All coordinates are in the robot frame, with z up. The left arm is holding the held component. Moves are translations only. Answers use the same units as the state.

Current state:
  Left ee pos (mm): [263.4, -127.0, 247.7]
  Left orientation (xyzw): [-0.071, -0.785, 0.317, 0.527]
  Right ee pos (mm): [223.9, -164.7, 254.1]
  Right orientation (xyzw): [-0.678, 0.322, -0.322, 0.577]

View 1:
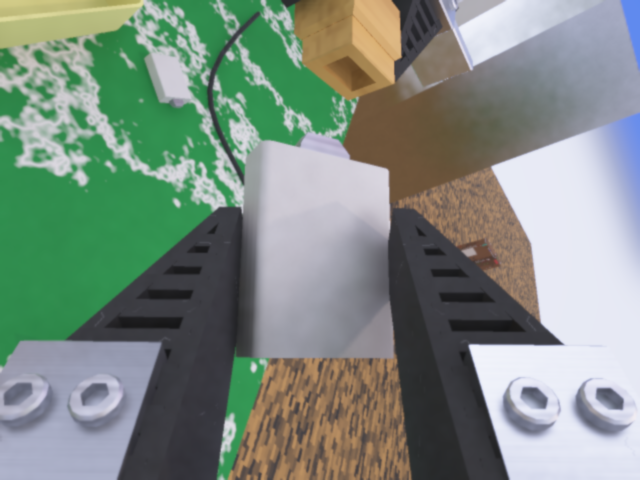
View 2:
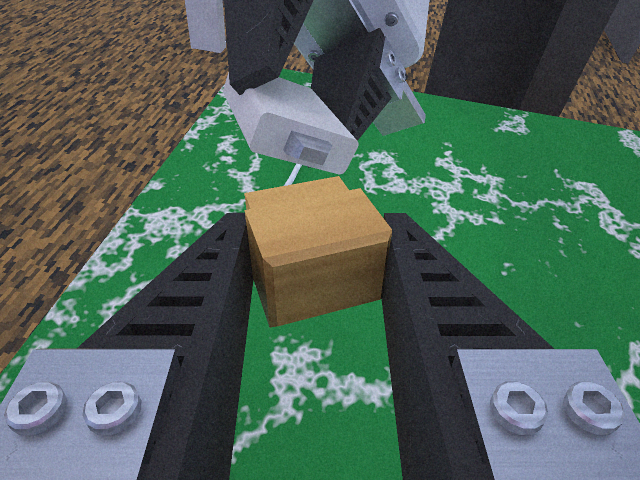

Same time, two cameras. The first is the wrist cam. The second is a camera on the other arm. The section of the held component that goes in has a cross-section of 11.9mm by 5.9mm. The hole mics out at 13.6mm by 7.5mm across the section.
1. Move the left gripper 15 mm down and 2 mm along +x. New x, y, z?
[265.4, -127.0, 232.7]
